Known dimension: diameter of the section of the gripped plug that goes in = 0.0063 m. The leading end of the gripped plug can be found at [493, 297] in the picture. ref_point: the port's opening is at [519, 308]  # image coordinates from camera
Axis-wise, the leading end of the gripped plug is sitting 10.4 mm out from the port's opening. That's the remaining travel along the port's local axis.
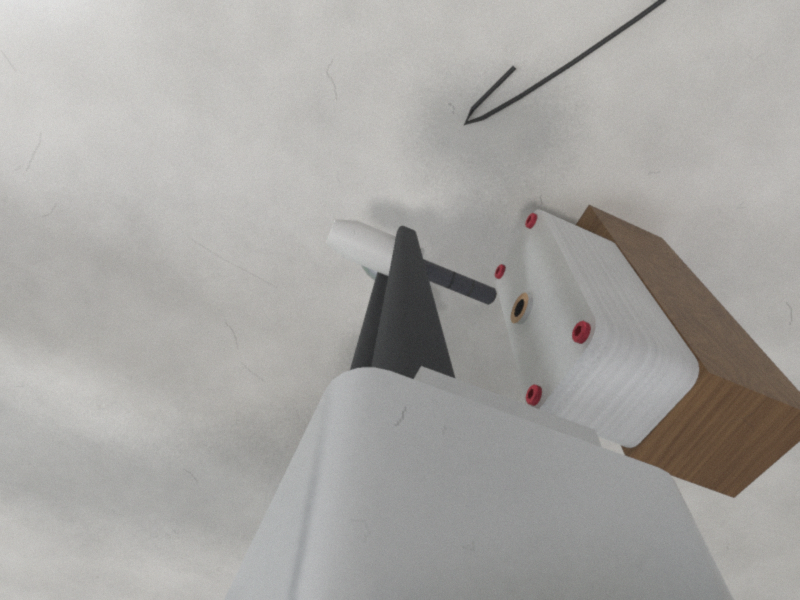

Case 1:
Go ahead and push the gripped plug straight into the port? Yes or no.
Yes. It's lined up and straight, so slide it straight in.
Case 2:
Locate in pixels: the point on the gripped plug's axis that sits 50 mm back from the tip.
[361, 243]
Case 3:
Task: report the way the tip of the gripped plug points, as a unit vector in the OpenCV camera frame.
[0.91, 0.36, 0.20]
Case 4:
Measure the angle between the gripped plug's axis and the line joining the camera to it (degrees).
70°
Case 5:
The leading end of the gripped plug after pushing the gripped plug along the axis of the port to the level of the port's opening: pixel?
[519, 307]
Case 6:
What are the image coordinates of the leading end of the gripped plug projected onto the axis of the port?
[493, 297]
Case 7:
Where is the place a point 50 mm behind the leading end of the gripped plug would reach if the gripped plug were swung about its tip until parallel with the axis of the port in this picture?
[361, 244]
